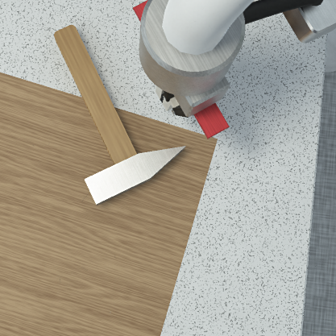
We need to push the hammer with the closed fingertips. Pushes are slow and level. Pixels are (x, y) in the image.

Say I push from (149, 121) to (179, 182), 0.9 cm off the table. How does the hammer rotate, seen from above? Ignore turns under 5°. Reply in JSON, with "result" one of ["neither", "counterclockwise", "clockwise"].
{"result": "clockwise"}
